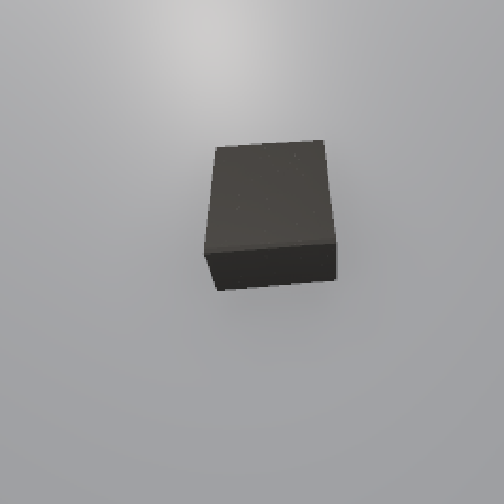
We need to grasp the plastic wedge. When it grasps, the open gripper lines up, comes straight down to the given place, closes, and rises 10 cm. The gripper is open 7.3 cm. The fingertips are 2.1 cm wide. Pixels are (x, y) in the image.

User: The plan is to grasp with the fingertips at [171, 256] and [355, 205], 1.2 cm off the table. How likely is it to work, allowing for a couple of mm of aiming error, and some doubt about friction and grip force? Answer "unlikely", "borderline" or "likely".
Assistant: likely
